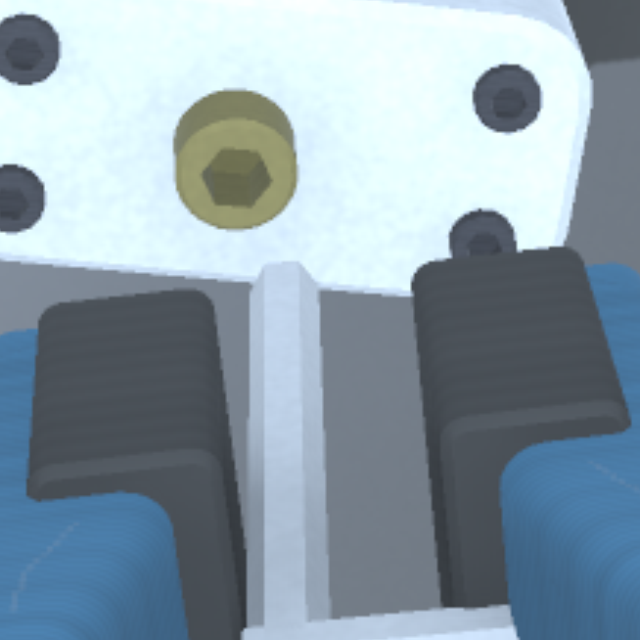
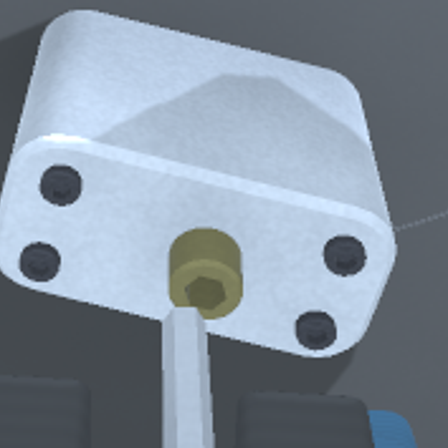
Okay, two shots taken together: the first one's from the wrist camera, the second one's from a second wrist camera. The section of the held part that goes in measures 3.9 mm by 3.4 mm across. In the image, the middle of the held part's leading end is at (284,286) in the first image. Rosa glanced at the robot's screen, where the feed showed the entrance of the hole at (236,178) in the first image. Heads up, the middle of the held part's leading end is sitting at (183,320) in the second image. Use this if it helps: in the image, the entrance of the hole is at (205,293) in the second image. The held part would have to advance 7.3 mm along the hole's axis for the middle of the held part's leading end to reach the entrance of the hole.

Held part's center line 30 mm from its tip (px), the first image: (287,582)
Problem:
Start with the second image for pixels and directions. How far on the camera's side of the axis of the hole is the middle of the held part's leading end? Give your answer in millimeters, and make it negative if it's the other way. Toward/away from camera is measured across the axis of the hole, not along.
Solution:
+3.8
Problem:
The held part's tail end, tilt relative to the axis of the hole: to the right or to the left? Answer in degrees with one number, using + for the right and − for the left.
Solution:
+2
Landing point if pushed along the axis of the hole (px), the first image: (278,230)
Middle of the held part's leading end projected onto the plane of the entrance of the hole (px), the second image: (184,260)
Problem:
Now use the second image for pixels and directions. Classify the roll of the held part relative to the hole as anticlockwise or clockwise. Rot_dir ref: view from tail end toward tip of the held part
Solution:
Anticlockwise
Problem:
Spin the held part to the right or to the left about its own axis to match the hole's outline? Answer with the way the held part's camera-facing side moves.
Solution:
Right
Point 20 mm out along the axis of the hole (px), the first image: (248,338)
